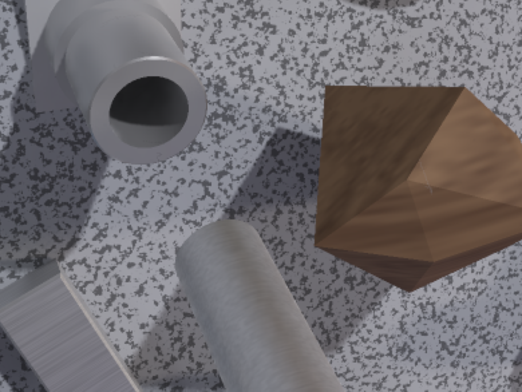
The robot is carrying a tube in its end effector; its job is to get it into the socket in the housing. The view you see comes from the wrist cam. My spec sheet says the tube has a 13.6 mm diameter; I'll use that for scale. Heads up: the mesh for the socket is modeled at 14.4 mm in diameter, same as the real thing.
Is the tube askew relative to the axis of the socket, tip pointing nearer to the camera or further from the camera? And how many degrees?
6 degrees nearer
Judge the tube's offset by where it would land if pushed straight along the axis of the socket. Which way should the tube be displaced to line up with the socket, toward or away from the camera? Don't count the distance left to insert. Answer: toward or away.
toward
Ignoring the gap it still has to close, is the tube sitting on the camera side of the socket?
No
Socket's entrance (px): [149, 112]
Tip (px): [219, 256]
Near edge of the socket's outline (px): [132, 81]
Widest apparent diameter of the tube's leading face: 91 px
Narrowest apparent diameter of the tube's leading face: 65 px
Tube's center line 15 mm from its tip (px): [250, 319]
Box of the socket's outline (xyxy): [109, 76, 188, 148]
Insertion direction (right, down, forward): [-0.44, -0.38, 0.81]
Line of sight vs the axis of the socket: 28 degrees
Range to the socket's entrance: 19.4 cm
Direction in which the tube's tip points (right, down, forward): [-0.44, -0.47, 0.77]
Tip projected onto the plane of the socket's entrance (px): [159, 143]
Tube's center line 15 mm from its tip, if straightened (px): [248, 311]
